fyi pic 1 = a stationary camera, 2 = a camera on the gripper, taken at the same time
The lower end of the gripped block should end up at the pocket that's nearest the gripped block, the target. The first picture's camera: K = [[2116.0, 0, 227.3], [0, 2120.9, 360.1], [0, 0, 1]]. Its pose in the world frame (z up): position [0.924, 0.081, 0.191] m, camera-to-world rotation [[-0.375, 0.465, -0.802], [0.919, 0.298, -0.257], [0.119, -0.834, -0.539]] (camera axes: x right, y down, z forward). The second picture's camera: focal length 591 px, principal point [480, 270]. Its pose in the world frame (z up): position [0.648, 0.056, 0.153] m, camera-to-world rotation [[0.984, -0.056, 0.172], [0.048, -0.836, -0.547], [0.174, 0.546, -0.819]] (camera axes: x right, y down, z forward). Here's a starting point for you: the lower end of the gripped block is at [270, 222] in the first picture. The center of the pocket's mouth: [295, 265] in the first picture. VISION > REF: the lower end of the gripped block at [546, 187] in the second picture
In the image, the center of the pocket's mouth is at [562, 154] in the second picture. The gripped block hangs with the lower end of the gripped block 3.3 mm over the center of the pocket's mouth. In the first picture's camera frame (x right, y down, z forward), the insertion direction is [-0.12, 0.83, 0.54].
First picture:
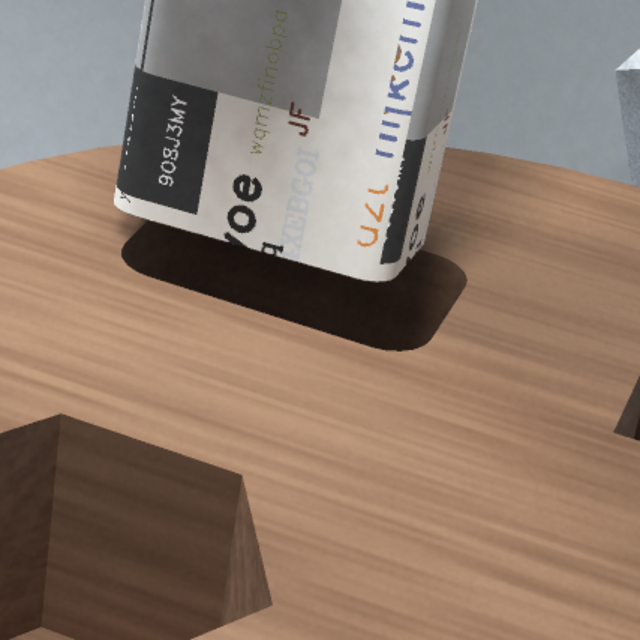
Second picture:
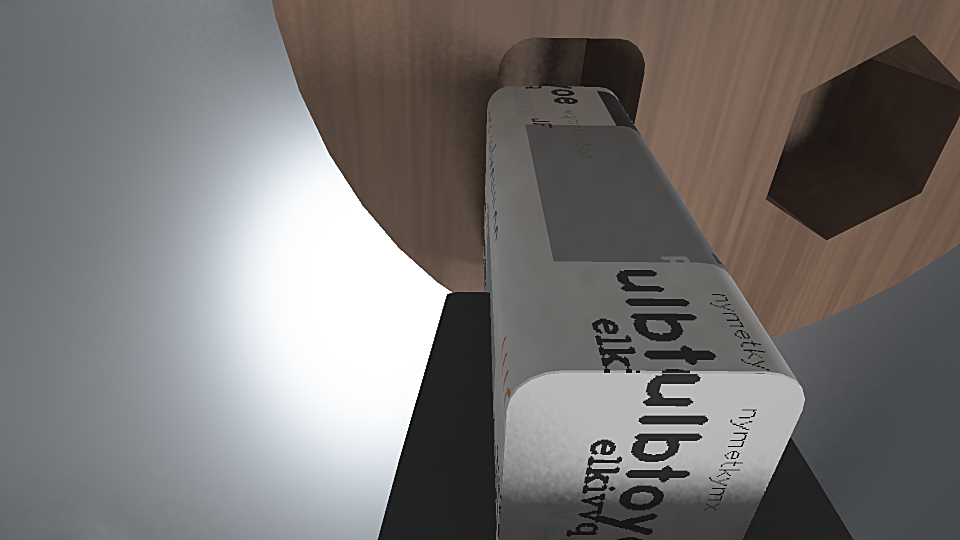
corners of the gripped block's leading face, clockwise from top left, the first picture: [103, 207], [166, 163], [431, 236], [387, 287]
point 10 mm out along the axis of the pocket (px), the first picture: [305, 200]
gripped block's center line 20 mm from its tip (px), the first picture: [297, 81]
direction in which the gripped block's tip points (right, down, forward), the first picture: [-0.17, 0.90, 0.40]
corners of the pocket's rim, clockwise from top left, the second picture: [500, 37], [651, 38], [610, 246], [486, 253]
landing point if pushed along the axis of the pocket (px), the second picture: [541, 180]
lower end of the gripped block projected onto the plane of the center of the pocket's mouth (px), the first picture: [267, 242]
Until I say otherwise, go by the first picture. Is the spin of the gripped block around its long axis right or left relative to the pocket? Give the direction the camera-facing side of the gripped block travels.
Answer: right
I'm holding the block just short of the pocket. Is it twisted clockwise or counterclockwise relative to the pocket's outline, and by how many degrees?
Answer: Counterclockwise, 2 degrees.
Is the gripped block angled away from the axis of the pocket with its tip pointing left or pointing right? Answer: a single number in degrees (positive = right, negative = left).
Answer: -2
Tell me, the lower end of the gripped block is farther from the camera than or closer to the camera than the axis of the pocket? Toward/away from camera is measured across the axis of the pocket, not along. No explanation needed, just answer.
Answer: farther
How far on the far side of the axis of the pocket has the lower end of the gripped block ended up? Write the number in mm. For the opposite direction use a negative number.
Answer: 4.9
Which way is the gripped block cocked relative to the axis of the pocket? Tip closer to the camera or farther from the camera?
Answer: closer
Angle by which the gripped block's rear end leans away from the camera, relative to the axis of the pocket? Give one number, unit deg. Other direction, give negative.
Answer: 9
